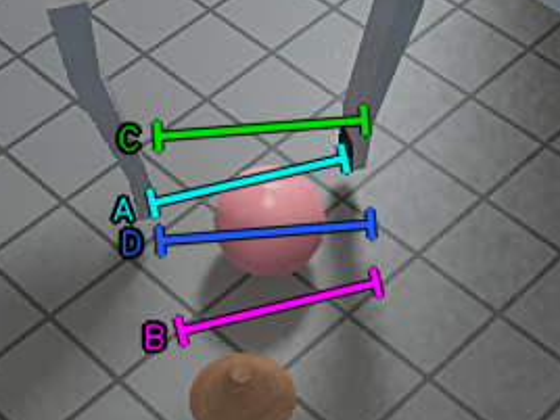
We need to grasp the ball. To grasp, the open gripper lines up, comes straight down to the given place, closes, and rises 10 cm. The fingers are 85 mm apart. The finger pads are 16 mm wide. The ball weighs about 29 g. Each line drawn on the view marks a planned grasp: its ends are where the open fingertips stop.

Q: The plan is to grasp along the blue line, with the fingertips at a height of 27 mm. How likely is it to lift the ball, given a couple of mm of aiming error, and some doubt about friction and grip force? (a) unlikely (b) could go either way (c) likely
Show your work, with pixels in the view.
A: Open fingertips: (160, 240) and (371, 224)
Way in: clear.
The fingers overlap it by 19 mm from their tips.
Width at the pads: 43 mm
Once gripped, the pads press on it about 10° from head-on.
Weight: about 29 g
Center of mass: (269, 221), 9 mm horizontally from the middle of where it's gripped
The pads can hold that.
Answer: c
